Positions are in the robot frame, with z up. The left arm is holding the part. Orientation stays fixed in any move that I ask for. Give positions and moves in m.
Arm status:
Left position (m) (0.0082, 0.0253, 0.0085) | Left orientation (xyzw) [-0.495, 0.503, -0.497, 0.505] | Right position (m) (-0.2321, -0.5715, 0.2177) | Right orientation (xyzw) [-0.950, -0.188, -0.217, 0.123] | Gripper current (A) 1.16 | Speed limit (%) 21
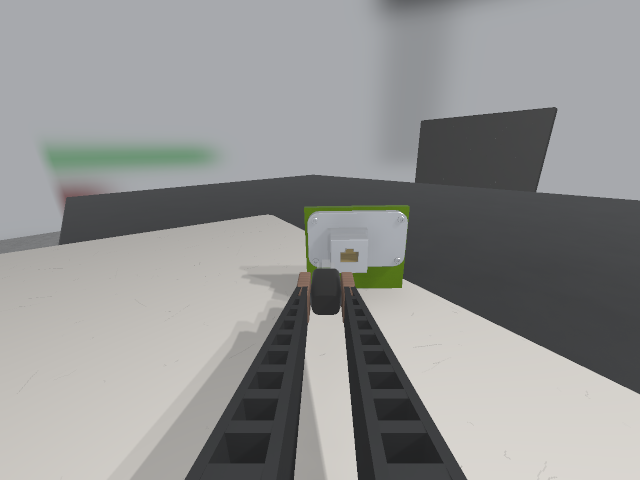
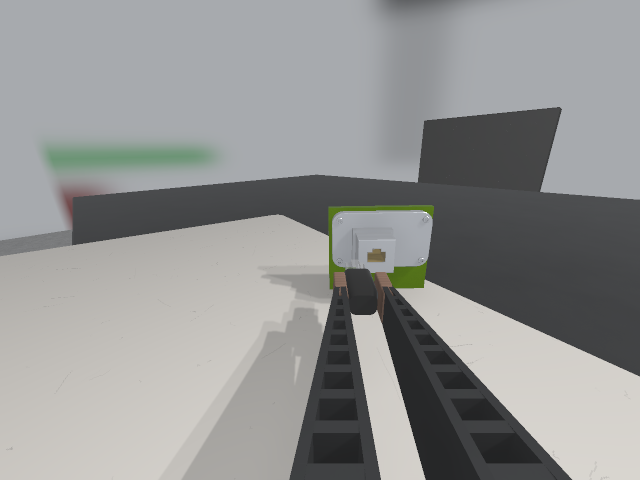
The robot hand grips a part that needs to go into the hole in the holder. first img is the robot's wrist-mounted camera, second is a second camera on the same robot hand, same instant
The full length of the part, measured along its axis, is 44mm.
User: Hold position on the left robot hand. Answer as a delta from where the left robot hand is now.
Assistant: (0.0000, 0.0000, 0.0000)

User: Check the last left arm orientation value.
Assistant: [-0.495, 0.503, -0.497, 0.505]
